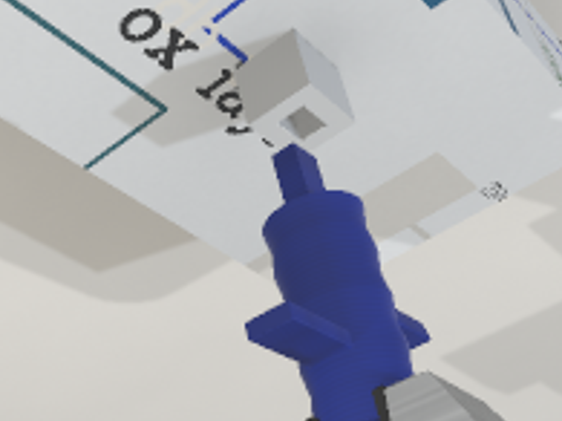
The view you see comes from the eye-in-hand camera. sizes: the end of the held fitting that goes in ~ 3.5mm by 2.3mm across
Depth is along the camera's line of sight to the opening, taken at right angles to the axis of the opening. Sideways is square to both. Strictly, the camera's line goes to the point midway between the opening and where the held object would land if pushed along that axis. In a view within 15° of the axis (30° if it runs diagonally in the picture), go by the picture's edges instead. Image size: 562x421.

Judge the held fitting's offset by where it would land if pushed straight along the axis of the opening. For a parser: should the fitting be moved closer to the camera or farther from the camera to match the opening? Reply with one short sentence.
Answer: It should be moved farther from the camera.
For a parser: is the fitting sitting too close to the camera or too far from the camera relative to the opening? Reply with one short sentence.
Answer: It is too close to the camera.
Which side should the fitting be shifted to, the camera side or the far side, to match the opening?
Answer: The far side, 5 mm.
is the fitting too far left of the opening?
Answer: yes
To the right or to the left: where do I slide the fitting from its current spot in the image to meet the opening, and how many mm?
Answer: To the right, 2 mm
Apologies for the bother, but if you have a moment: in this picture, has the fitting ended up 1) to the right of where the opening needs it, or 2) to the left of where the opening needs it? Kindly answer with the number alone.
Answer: 2
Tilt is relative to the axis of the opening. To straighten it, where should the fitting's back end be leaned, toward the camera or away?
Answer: It should be leaned toward the camera.
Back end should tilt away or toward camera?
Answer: toward
